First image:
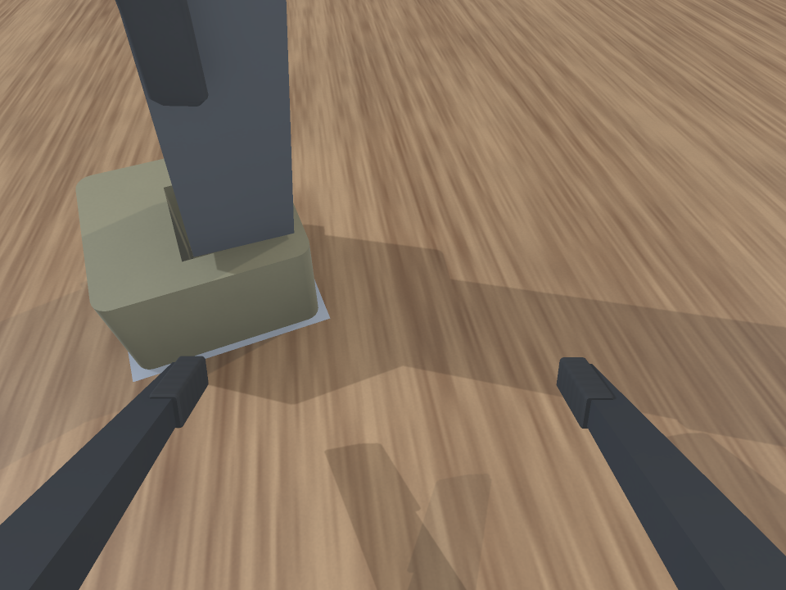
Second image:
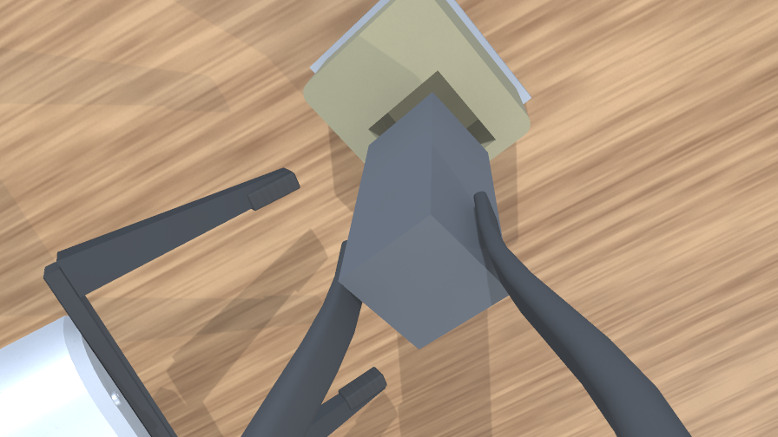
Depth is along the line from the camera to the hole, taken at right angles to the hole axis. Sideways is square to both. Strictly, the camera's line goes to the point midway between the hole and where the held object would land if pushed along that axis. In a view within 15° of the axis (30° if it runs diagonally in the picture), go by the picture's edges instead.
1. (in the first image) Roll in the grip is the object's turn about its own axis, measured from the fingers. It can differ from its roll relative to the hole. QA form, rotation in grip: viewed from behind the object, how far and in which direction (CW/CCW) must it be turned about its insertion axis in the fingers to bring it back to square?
19° CW
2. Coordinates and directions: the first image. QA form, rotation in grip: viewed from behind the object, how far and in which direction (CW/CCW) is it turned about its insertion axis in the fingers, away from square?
19° CCW
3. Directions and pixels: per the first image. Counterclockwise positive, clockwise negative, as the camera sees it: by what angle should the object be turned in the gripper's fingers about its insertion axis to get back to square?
-19°
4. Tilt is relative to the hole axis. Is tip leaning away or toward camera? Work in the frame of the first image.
away
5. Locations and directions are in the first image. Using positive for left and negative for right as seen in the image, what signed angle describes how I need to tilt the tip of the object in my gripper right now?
-4°
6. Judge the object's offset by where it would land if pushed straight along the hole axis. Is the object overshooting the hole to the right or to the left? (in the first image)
right
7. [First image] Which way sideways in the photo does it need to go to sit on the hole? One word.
left
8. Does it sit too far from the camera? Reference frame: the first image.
No.
